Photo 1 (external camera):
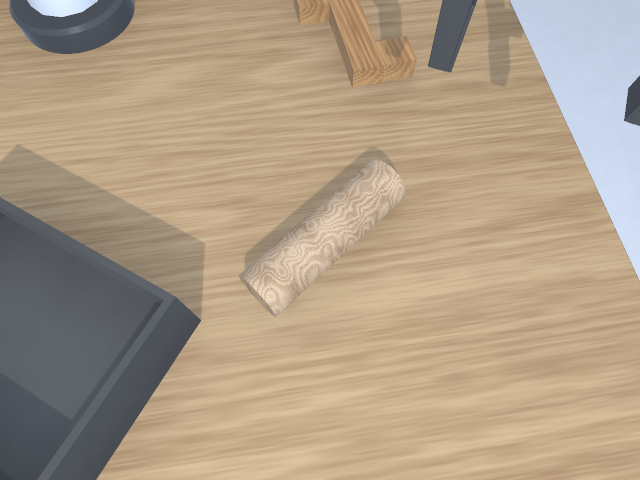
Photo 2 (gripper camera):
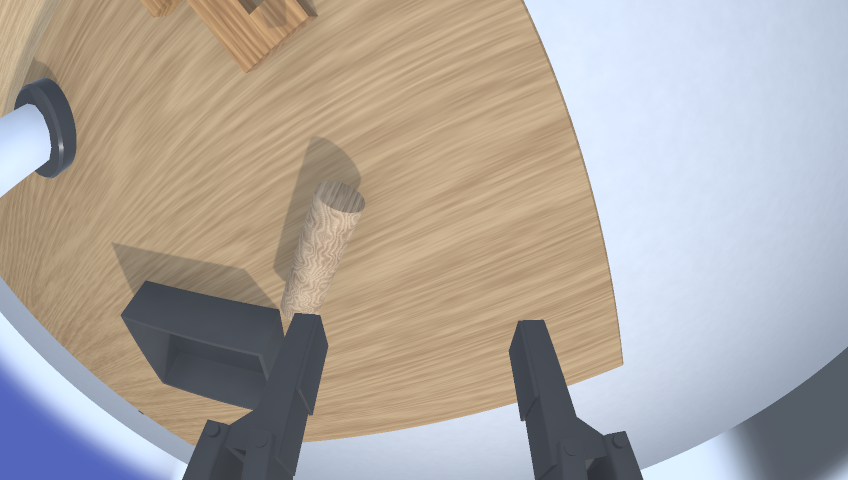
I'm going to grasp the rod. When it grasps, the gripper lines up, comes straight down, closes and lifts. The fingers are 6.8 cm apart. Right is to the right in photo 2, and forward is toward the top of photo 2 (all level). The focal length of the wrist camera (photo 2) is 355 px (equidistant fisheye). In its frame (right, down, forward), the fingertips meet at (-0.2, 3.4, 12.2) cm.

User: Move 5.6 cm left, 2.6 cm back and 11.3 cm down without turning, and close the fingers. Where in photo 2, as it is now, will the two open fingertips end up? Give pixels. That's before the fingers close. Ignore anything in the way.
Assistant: (291, 222) and (389, 224)

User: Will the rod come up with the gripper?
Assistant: Yes
